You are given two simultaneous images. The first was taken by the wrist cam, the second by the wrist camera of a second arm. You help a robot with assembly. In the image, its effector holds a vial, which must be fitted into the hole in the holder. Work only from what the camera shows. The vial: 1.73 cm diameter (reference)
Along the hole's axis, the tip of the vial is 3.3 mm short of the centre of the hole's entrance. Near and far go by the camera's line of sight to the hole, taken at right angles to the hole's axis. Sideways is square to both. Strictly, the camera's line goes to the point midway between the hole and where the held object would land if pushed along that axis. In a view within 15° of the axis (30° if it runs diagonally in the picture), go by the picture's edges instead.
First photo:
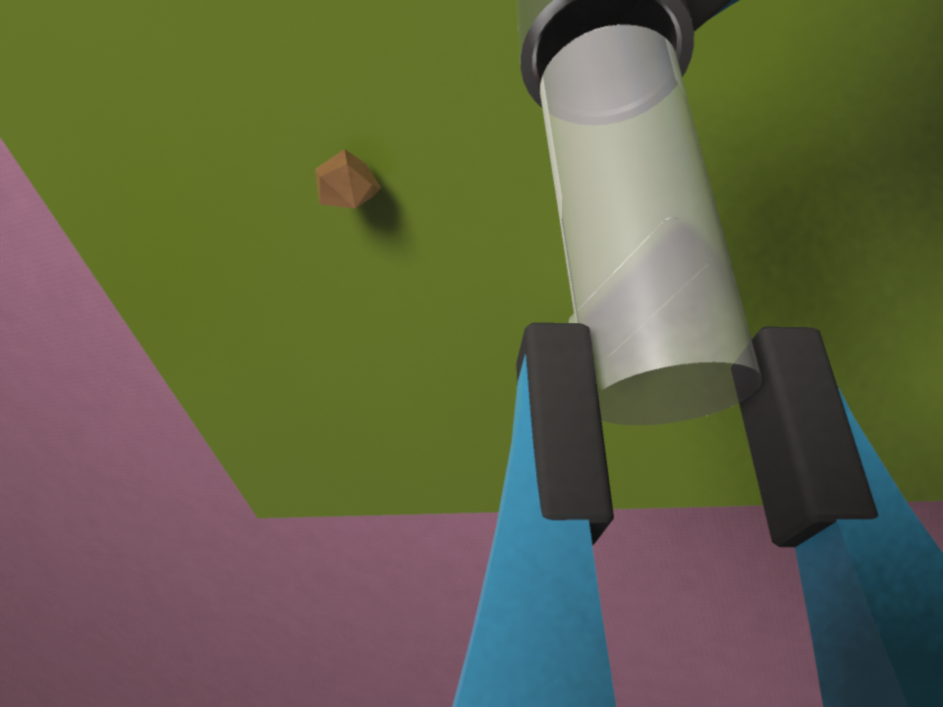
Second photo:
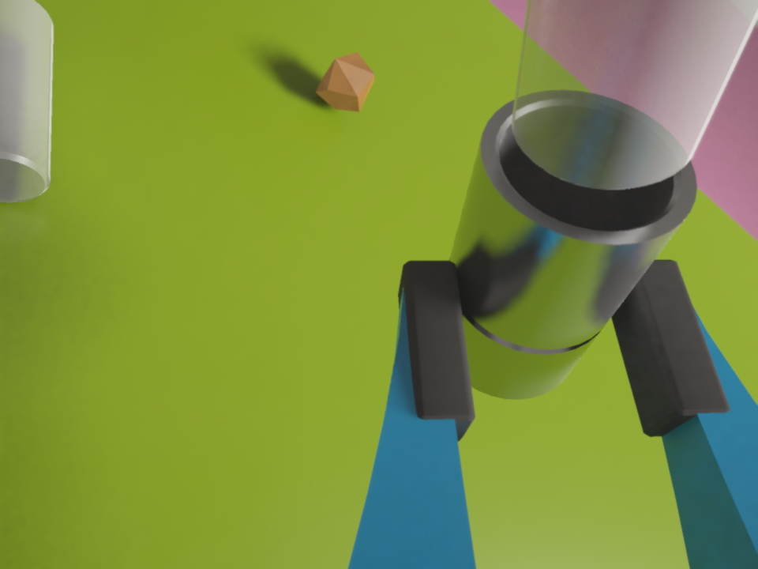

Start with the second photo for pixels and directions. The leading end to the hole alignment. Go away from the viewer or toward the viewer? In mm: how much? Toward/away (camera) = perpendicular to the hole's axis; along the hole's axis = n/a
0.2 mm toward

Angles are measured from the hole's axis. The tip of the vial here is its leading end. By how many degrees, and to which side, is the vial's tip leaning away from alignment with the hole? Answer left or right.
7 degrees, right
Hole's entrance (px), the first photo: [606, 58]
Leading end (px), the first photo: [606, 75]
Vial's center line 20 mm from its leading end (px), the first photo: [633, 204]
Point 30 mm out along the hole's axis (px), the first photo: [633, 237]
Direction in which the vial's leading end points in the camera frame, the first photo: [-0.08, -0.91, 0.42]
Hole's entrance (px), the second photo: [587, 159]
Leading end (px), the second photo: [599, 133]
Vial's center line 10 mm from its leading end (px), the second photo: [626, 39]
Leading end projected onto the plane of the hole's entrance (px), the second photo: [587, 157]
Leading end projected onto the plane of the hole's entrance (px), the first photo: [604, 58]
